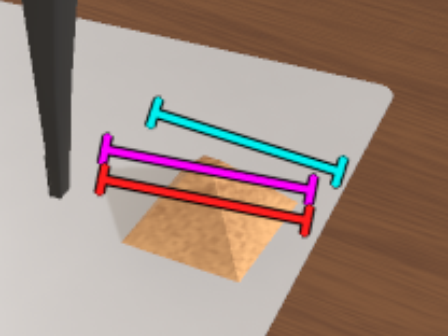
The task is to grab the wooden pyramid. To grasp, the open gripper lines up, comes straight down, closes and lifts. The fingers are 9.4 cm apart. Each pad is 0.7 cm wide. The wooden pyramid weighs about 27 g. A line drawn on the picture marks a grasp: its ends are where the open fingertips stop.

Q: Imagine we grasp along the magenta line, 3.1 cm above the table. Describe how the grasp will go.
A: It slips out of the fingers as they lift.
